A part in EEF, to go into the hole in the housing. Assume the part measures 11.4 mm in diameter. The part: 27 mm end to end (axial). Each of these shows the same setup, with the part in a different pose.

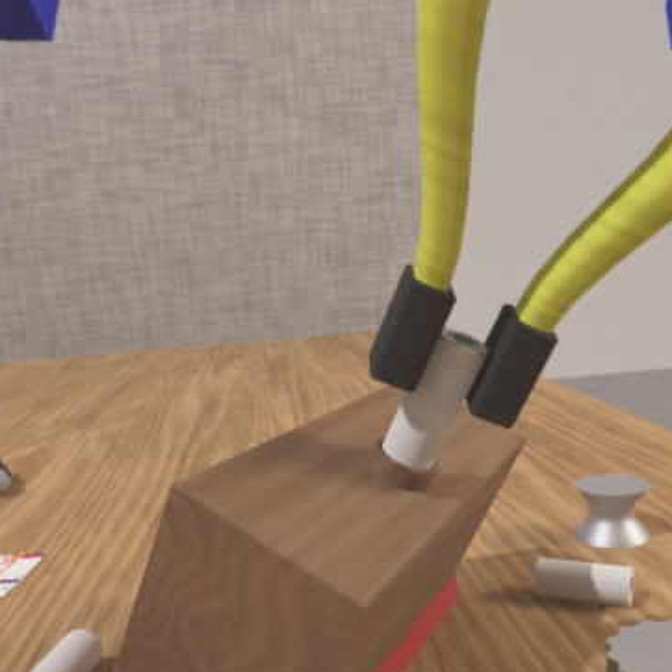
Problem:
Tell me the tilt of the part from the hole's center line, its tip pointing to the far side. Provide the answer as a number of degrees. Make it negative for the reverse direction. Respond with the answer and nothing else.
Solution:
0
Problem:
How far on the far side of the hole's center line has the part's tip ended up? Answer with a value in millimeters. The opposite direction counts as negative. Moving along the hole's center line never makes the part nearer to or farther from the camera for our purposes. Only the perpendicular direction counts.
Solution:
-0.4

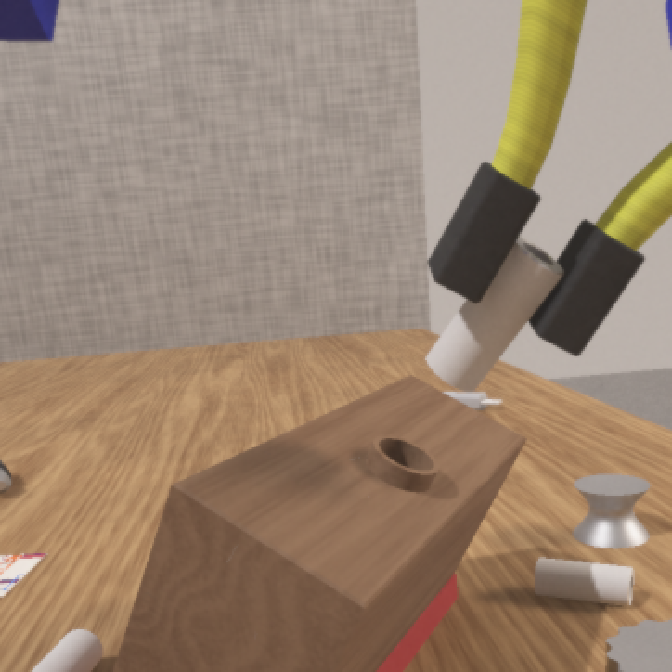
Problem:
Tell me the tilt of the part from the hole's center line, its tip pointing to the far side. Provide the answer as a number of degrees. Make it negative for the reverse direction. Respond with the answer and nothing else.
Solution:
4
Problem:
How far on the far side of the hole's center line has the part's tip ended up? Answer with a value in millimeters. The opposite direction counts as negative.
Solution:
-4.7

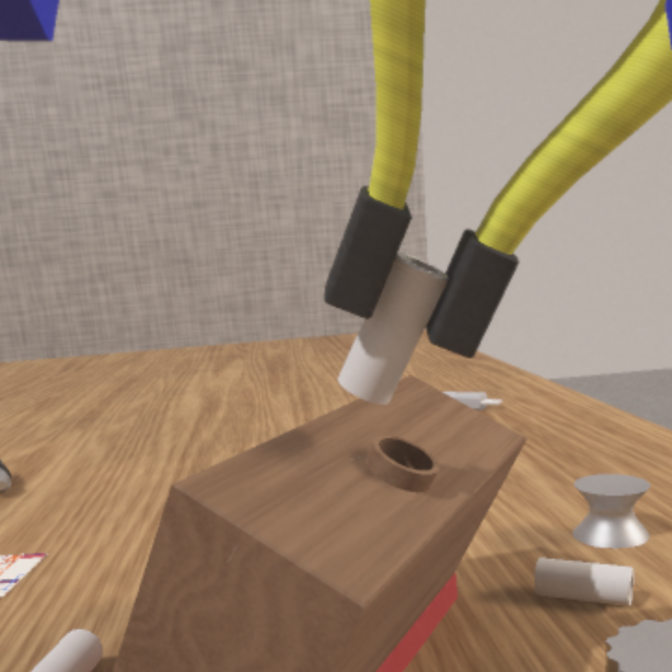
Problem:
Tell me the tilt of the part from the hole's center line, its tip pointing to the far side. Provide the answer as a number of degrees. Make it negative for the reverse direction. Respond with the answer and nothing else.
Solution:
-2

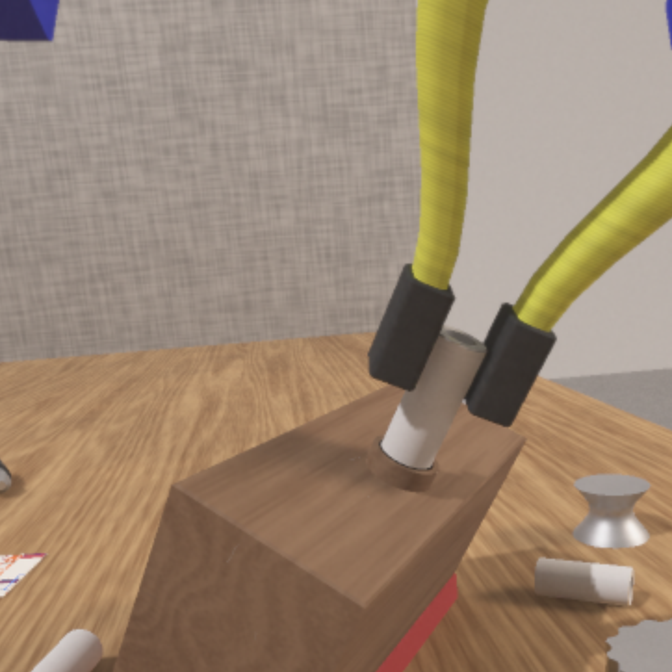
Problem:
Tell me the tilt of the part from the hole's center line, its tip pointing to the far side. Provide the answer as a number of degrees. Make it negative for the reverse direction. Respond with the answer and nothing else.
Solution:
0
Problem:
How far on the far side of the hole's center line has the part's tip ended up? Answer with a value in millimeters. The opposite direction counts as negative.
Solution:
0.0

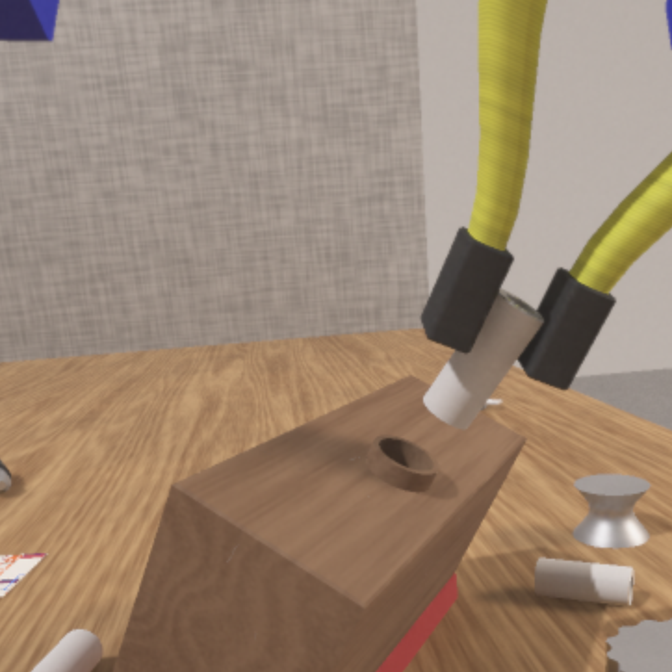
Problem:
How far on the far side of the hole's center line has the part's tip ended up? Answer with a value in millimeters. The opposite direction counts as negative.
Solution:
6.3

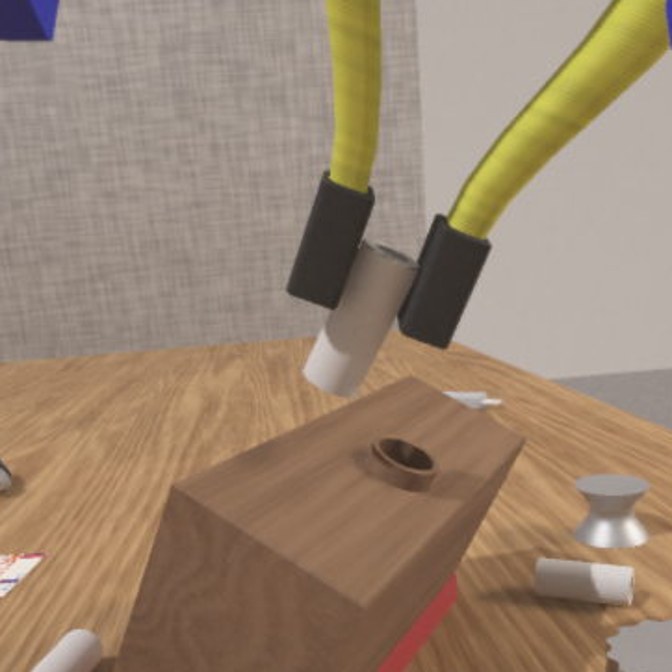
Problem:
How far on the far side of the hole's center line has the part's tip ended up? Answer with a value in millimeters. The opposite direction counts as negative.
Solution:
-8.4
